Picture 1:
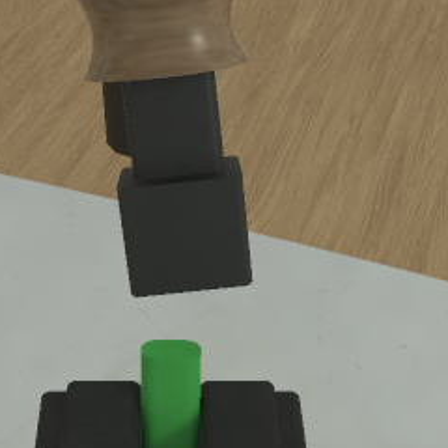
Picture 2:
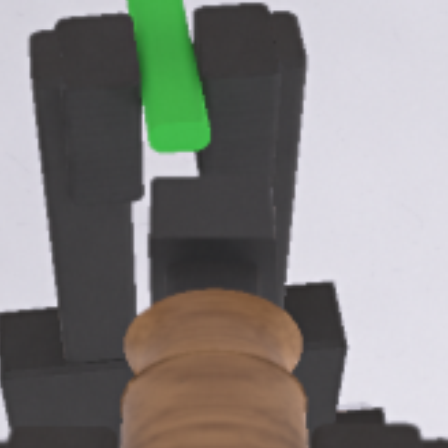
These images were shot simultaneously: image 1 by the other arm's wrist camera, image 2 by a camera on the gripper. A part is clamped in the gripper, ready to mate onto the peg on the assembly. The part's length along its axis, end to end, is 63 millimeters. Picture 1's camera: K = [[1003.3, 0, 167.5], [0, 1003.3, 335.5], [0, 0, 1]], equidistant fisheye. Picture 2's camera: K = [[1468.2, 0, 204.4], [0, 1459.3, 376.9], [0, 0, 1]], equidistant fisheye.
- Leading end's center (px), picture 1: (191, 276)
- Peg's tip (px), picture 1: (170, 349)
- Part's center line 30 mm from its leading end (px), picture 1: (162, 32)
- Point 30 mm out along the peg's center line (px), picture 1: (171, 130)
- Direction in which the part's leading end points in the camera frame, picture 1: [0.12, 0.92, 0.37]
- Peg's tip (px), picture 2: (179, 137)
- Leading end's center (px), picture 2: (211, 213)
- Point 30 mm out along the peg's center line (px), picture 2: (210, 305)
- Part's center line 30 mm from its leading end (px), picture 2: (213, 372)
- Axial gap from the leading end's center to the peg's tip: 12.0 mm
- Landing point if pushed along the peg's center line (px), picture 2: (199, 151)
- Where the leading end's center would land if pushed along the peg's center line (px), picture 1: (190, 359)

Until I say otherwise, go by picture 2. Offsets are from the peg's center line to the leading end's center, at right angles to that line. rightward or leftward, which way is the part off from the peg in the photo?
rightward

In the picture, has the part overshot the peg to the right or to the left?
It has overshot to the right.

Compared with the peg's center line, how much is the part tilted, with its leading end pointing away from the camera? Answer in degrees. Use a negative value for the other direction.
+9

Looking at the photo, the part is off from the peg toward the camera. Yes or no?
No

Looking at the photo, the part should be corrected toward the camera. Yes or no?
Yes

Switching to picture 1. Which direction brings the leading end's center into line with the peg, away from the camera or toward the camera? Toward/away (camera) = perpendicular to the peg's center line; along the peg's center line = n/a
Away

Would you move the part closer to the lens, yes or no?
No
